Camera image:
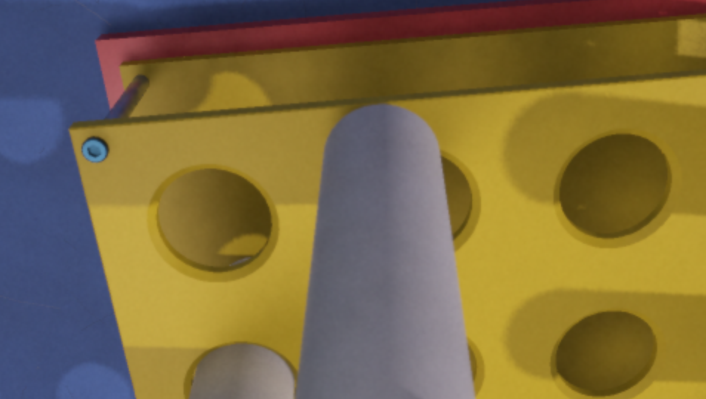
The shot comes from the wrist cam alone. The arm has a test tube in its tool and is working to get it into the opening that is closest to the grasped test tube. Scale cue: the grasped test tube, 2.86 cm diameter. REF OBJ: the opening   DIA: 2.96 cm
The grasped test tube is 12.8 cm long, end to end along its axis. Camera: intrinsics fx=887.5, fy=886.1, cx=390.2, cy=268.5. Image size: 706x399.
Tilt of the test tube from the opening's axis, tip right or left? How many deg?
right, 3°

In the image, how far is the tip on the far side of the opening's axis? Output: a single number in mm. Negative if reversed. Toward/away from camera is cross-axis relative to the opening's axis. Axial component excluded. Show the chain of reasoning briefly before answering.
Tip at (381, 157), opening at (416, 207)
Gap along the axis ≈ 3.5 mm
Pushed straight in, it lands at (381, 152)
Its miss has a component of 60.7 px toward the camera
Scale that way ≈ 3.66 px/mm
Offset = 60.7 / 3.66 = 16.6 mm
Answer: -16.6

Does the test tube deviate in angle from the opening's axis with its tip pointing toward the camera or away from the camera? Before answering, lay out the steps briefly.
If it were straight, the test tube would be seen about 21° from end-on
It's seen about 25° from end-on
Its back end leans 25 - 21 = 4° away from the camera, so its tip points toward the camera
Answer: toward
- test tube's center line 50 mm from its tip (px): (383, 266)
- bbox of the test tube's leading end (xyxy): [329, 108, 433, 203]
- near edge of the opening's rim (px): (407, 154)
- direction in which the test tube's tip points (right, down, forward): [-0.01, -0.54, 0.84]
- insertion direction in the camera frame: [-0.06, -0.46, 0.88]
